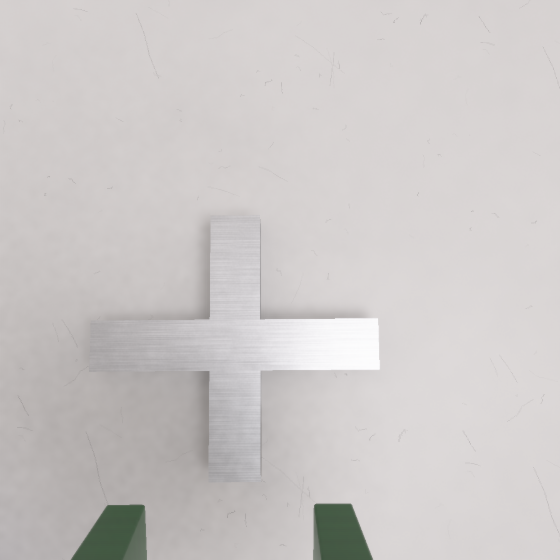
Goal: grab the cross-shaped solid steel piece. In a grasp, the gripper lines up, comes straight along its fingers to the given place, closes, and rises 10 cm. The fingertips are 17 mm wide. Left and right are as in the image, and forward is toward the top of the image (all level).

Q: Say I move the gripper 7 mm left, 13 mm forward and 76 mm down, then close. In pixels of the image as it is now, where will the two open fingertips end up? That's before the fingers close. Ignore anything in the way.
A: [176, 427] and [279, 427]

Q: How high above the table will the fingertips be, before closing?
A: 12 mm

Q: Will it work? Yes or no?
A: Yes
